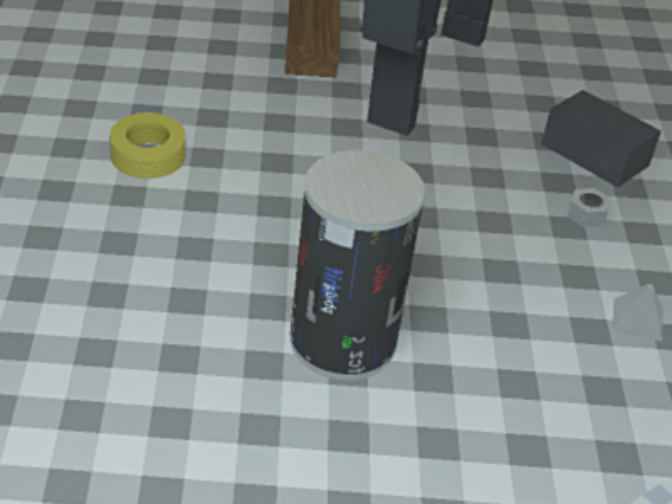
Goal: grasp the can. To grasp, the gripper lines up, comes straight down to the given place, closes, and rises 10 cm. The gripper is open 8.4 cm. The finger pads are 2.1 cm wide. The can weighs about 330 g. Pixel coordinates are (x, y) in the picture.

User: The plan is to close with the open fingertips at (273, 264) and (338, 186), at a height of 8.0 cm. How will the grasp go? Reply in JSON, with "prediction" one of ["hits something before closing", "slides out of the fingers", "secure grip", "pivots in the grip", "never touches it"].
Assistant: {"prediction": "slides out of the fingers"}
